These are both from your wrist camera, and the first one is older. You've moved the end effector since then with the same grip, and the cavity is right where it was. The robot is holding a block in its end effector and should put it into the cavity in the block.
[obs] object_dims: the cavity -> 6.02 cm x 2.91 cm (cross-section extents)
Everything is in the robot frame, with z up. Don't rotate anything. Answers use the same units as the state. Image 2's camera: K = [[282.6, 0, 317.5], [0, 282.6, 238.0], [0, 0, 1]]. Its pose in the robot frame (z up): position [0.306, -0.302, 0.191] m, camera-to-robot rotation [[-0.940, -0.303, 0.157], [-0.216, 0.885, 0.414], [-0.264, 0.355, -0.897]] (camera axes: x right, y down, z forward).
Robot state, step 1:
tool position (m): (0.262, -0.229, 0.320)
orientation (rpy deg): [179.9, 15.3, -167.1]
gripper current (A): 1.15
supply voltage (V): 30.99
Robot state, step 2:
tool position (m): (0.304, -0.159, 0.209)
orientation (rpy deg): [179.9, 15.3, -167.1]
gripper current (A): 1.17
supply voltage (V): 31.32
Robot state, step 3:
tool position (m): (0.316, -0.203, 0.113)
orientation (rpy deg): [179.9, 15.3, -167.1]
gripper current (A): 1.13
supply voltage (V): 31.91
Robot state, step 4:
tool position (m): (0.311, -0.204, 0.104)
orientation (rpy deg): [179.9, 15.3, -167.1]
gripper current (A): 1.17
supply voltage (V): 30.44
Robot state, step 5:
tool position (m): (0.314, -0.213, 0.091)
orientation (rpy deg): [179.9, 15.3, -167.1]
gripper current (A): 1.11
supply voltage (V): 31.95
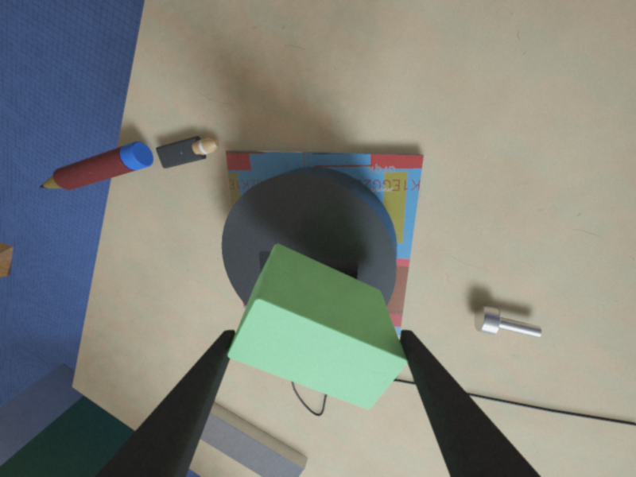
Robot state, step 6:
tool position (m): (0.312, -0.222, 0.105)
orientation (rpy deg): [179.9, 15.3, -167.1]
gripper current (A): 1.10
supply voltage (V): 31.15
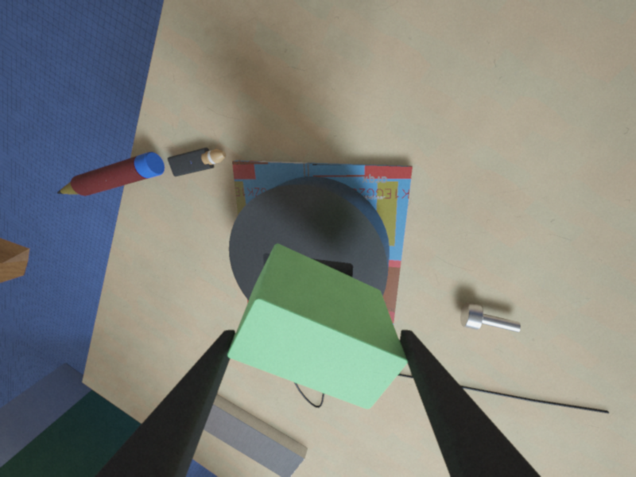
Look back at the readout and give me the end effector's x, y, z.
(0.312, -0.222, 0.105)
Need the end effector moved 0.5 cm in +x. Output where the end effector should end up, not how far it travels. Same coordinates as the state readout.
(0.317, -0.222, 0.105)
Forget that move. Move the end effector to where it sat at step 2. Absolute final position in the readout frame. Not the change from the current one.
(0.304, -0.159, 0.209)
